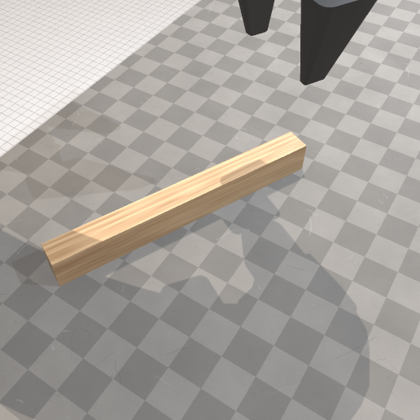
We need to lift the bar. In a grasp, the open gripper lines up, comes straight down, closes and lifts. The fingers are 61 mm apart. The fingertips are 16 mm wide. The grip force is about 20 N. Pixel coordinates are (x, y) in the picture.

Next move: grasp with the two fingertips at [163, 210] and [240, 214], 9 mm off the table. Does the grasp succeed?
No
